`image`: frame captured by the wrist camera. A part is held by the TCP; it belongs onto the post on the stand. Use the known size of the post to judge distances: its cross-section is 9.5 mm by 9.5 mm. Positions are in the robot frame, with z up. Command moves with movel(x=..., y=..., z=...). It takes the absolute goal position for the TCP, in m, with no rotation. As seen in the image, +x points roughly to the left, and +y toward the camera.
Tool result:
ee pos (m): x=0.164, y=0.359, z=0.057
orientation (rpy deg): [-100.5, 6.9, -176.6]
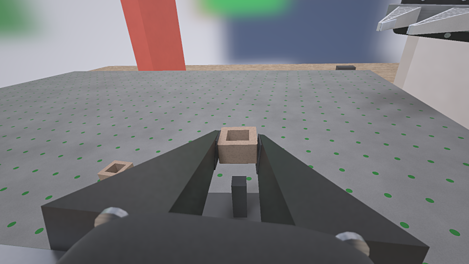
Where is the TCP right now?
x=0.164, y=0.359, z=0.057
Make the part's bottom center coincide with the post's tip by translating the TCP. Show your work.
Now at x=0.164, y=0.359, z=0.057
Move by x=0.001, y=-0.001, z=-0.022
x: 0.164 + 0.001 = 0.165
y: 0.359 - 0.001 = 0.358
z: 0.057 - 0.022 = 0.035
Answer: movel(x=0.165, y=0.358, z=0.035)
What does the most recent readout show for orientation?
[-100.5, 6.9, -176.6]
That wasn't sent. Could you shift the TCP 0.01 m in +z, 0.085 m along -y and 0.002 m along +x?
movel(x=0.166, y=0.274, z=0.067)
